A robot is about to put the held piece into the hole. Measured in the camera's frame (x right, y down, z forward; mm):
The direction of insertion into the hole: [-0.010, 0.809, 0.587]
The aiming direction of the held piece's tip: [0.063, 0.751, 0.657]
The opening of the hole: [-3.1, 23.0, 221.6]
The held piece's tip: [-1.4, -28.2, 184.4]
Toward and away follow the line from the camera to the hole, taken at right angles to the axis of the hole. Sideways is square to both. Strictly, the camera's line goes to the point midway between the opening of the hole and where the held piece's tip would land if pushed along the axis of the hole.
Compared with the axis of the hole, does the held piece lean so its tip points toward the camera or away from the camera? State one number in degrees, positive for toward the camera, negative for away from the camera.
-5.2
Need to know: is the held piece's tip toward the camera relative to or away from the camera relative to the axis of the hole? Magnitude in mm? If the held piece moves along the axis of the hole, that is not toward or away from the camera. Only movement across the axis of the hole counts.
Toward, 0.1 mm
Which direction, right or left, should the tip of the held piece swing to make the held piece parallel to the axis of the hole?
Left
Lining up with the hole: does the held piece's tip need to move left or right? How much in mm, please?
Left, 1.0 mm
